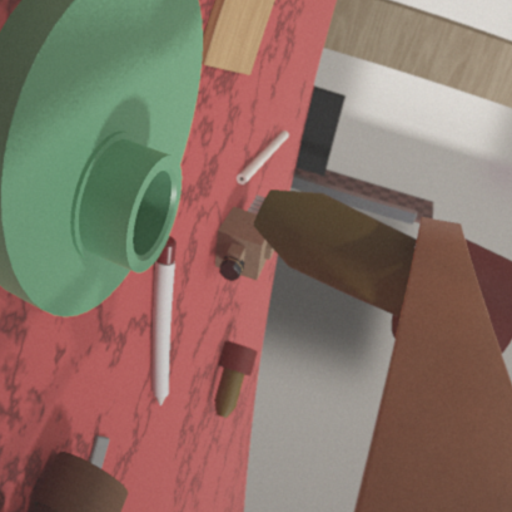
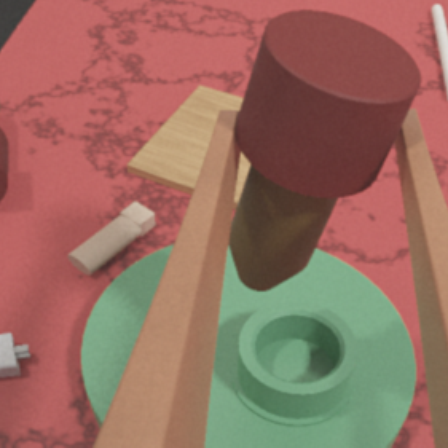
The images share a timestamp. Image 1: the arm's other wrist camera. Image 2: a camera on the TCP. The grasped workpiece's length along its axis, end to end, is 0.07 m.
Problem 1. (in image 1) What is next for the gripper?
Swing the grasped workpiece's back end 9 deg up in the image and 6 deg closer to the camera, pivoting on its tip. Move the grasped workpiece 11.2 mm down in the image and 7.1 mm farther from the camera. Then slide it straight in.
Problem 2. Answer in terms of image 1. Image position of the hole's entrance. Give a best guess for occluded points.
(156, 214)
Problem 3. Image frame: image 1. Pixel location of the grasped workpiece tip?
(262, 207)
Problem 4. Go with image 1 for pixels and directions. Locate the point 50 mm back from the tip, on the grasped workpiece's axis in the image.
(432, 289)
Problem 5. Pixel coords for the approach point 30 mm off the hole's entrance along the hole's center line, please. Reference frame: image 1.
(253, 249)
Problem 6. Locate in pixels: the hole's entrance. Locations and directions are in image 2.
(298, 345)
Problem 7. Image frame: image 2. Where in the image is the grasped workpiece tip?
(257, 275)
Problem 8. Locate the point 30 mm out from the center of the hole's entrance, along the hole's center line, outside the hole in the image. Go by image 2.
(308, 282)
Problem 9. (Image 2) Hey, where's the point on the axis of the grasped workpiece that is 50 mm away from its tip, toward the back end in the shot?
(314, 130)
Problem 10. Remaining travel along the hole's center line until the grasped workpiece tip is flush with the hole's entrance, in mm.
30.3 mm
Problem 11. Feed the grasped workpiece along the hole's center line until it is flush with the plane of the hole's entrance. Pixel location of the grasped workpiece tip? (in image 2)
(252, 340)
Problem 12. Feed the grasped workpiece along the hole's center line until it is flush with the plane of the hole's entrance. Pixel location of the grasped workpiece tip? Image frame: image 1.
(159, 172)
